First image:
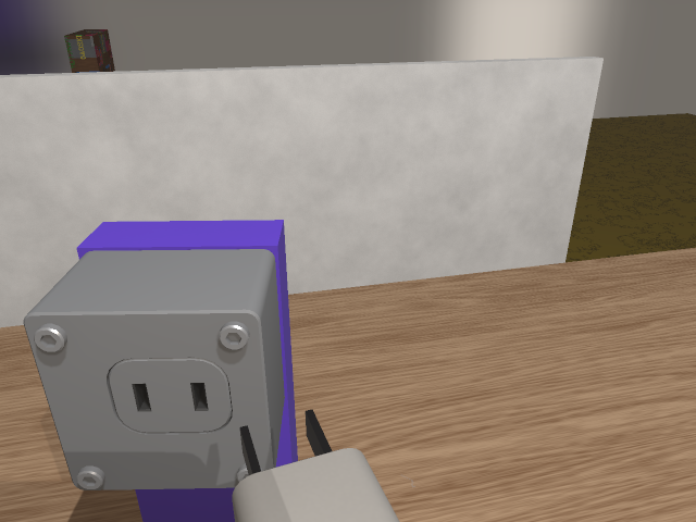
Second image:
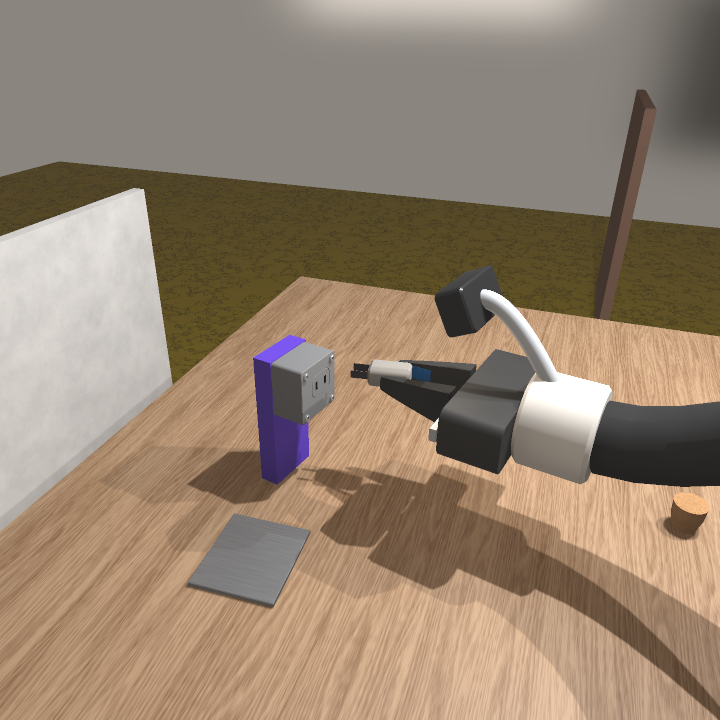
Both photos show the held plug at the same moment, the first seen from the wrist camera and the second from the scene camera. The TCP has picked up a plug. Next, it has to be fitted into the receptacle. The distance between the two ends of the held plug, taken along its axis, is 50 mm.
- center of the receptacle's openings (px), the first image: (170, 397)
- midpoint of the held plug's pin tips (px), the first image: (277, 429)
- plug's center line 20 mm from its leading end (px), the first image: (307, 510)
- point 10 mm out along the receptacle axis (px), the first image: (157, 429)
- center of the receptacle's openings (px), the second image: (320, 382)
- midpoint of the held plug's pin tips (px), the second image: (352, 370)
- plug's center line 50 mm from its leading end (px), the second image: (410, 376)
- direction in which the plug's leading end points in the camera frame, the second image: [-0.98, -0.10, 0.17]
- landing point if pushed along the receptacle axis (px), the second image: (337, 365)
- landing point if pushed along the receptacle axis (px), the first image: (284, 379)
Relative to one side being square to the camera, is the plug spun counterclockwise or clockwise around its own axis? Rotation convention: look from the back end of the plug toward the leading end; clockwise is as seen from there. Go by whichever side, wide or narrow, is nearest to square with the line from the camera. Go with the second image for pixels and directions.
counterclockwise
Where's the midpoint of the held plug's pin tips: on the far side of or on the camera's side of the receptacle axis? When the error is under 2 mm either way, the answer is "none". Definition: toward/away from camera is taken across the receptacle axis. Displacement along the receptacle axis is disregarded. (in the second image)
far side
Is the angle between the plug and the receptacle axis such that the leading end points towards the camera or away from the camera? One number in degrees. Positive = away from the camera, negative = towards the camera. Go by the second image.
-15.8
